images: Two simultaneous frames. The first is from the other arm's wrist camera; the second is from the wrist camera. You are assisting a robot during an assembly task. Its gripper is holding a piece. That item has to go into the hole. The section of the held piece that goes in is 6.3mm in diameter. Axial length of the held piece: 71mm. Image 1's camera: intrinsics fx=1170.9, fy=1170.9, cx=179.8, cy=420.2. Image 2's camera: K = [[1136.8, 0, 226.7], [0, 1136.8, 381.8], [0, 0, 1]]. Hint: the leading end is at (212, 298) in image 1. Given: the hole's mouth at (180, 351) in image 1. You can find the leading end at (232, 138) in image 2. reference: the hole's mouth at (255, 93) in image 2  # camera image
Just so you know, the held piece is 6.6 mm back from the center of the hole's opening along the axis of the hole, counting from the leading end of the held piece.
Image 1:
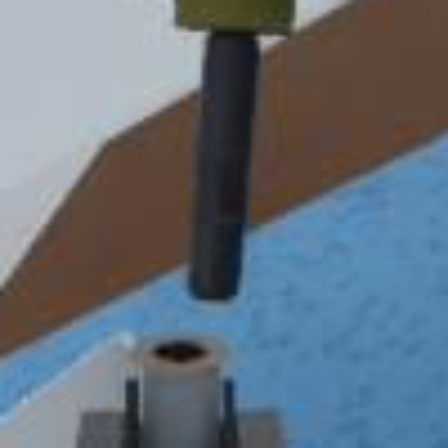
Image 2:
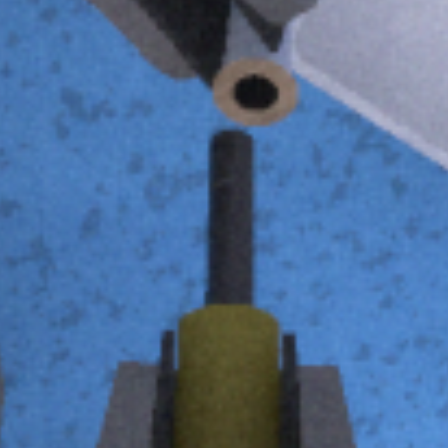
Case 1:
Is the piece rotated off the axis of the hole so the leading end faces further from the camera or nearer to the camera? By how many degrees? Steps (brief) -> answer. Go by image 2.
If it were straight, the piece would be seen about 43° from end-on
It's seen about 53° from end-on
Its back end leans 53 - 43 = 10° further from the camera, so its leading end points nearer to the camera
=> Nearer, 10 deg

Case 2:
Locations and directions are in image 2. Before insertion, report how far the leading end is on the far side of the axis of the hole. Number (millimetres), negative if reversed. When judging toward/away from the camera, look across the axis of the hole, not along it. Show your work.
Image 2: leading end at (232, 138), hole at (255, 93)
Image 1: leading end at (212, 298), hole at (180, 351)
Let g be the gap along the axis, d the offset away from image 2's camera, and s the offset to the right in image 2
s ≈ -2.6 mm
In image 2 it looks 6.3 mm out along the axis: 0.65 g + 0.76 d + 0.01 s = 6.3
In image 1 it looks 6.2 mm out along the axis: 0.93 g + 0.28 d + 0.25 s = 6.2
Solving: g = 6.5 mm, d = 2.7 mm
=> 2.7

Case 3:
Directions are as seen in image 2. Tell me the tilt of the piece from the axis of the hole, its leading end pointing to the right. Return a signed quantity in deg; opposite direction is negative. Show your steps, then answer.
Leading end at (232, 138)
30 mm back along its center line: (229, 328)
If it were straight, that would be at (215, 303)
The difference has a component of 16.3 px to the right
At about 7.88 px/mm, that's 16.3 / 7.88 = 2.1 mm
Its back end leans asin(2.1 / 30) = 4° that way, so its leading end points to the left
=> -4
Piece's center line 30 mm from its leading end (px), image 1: (233, 30)
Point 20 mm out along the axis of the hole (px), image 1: (180, 186)
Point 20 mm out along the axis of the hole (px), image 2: (246, 194)
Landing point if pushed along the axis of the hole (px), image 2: (235, 106)
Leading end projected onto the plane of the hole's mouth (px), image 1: (211, 350)
